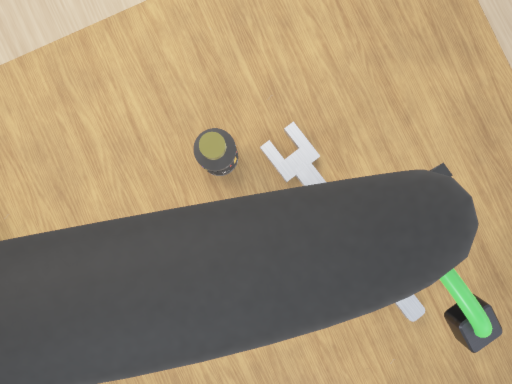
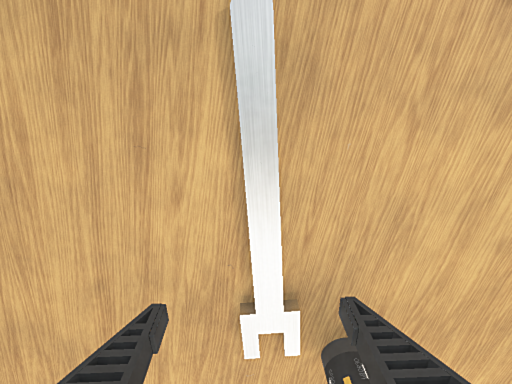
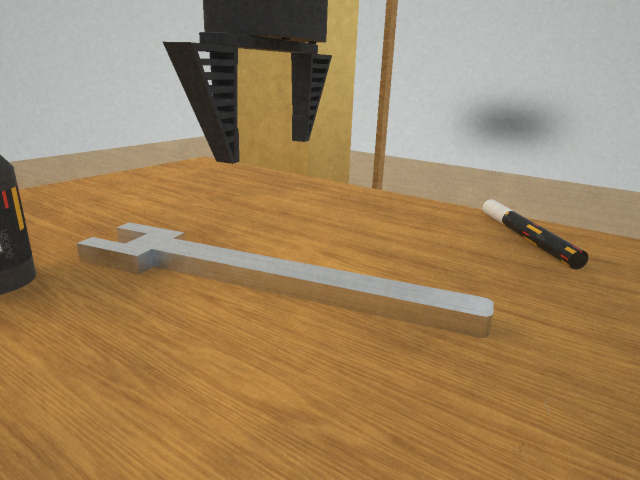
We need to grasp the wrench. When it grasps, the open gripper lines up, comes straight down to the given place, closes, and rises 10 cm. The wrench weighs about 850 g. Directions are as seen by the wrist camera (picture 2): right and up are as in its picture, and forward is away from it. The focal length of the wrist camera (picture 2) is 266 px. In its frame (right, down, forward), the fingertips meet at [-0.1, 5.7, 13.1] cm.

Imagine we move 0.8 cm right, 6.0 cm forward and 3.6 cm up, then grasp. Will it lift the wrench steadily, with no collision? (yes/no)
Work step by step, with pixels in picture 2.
Open fingertips: [206, 223] and [324, 219]
Their height above the table: 2.1 cm
Way in: clear.
Between the pads: nothing. They close 0.7 cm short of it.
Answer: no

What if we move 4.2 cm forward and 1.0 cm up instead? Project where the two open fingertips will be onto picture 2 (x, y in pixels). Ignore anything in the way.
[189, 266] and [318, 261]

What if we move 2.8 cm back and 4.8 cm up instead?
[144, 218] and [361, 212]

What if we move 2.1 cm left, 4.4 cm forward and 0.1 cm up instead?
[157, 279] and [286, 274]

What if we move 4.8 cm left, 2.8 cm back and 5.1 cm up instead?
[18, 211] and [238, 204]

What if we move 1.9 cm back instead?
[152, 332] and [353, 324]

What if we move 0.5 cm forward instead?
[171, 307] and [336, 301]

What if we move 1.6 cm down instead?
[167, 343] and [339, 337]
